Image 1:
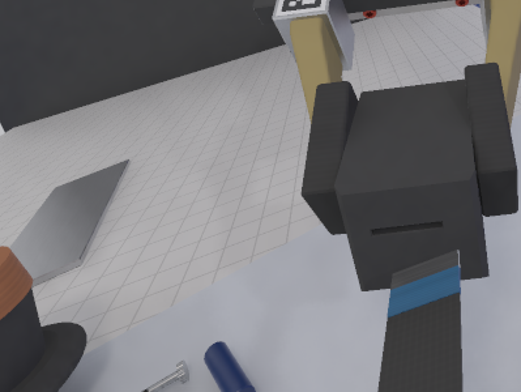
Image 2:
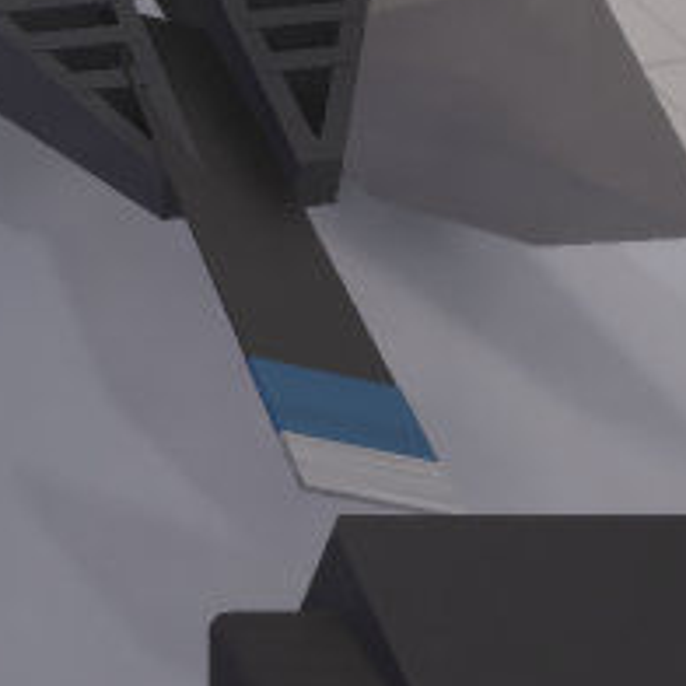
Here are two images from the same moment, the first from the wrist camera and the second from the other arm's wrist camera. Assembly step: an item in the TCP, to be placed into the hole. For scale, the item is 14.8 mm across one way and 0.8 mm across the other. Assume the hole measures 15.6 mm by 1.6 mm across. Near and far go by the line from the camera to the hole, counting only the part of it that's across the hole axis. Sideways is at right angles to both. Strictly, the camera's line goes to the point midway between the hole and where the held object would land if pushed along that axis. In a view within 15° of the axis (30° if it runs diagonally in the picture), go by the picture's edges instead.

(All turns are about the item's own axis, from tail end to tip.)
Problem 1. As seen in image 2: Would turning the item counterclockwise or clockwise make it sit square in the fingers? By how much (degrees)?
Counterclockwise, 26 degrees

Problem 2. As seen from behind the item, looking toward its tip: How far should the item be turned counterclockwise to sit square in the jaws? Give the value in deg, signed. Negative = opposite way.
-26
